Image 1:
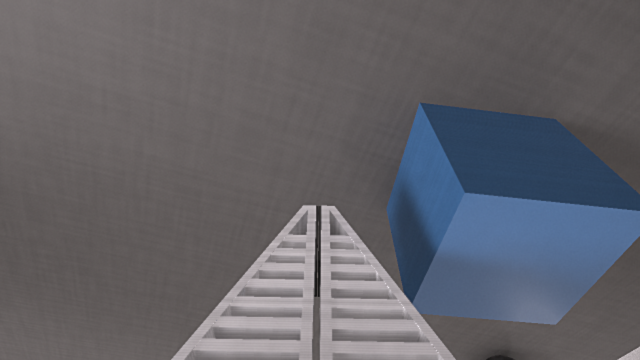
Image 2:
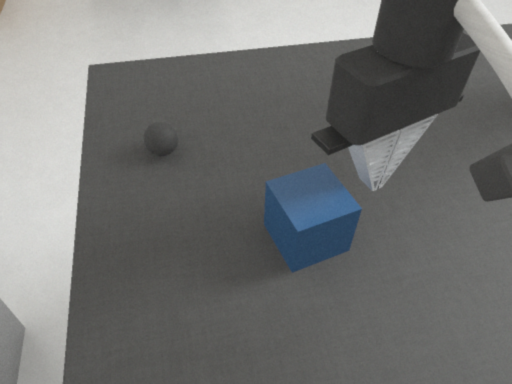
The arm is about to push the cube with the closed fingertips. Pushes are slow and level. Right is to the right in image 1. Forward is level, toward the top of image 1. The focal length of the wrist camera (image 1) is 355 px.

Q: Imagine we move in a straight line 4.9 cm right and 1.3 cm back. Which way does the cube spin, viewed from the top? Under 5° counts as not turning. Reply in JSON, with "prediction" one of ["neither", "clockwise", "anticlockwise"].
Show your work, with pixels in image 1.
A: The push goes from (318, 224) to (452, 251).
In image 1, it goes mostly right.
The center of mass is at (485, 210). Projected to the push's height, it's at (496, 230).
The push's line passes below the center of mass.
Pushing right, below the center of mass, turns it counterclockwise.
Answer: {"prediction": "anticlockwise"}
